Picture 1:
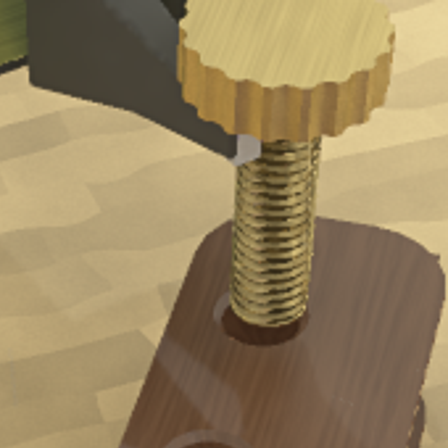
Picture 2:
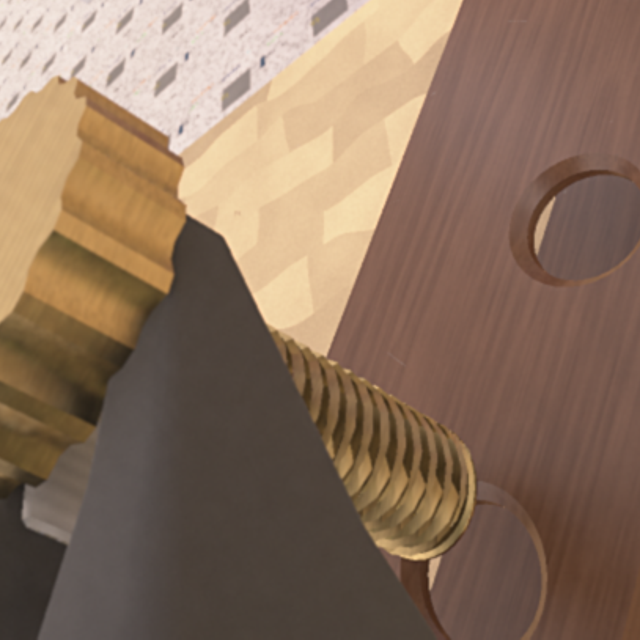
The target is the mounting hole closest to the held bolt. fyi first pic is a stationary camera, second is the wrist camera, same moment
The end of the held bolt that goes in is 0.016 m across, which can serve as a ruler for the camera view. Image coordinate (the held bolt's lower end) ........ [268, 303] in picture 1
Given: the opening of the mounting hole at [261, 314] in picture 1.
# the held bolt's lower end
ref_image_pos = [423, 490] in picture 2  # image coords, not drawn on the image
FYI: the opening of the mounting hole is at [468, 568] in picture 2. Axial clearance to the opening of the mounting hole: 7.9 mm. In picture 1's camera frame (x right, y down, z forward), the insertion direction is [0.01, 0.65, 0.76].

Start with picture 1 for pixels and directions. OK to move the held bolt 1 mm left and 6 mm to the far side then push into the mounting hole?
Yes. It's already straight, so go ahead.
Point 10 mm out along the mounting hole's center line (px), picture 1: [264, 276]
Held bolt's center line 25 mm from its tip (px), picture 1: [275, 203]
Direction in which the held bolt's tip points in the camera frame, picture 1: [0.01, 0.65, 0.76]
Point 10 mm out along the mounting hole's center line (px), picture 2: [409, 538]
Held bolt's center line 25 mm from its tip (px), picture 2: [267, 406]
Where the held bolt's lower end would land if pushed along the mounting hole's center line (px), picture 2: [467, 514]
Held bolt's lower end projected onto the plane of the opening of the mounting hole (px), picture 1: [265, 333]
